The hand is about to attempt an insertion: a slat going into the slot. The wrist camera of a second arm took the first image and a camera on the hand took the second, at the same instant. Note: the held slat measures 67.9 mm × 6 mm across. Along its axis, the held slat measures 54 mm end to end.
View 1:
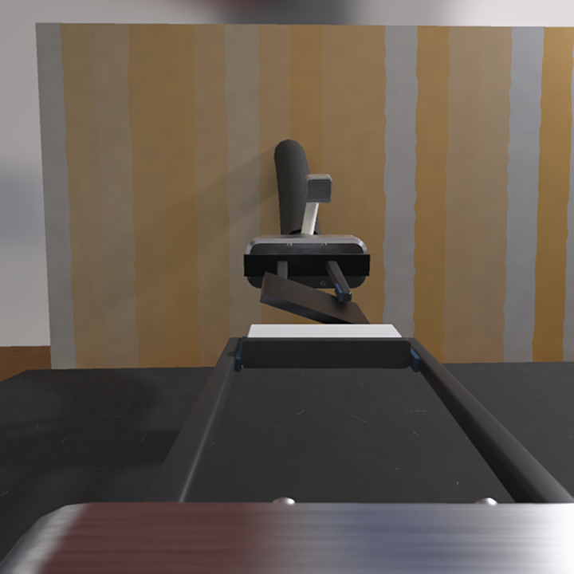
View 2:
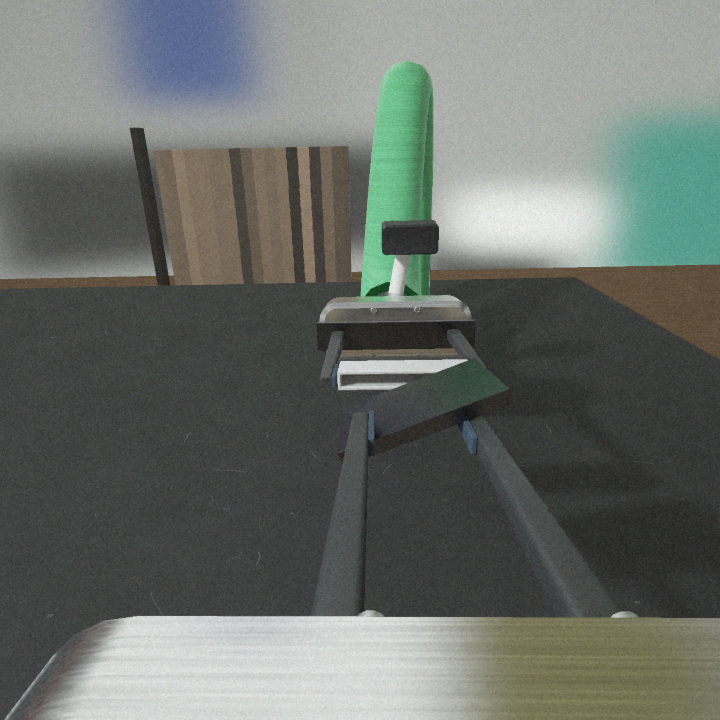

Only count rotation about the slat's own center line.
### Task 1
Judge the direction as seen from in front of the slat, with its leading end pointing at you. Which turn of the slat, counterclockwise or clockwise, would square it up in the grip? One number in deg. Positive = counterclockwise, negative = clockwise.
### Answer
20.3
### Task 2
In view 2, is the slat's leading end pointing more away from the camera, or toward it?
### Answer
Away
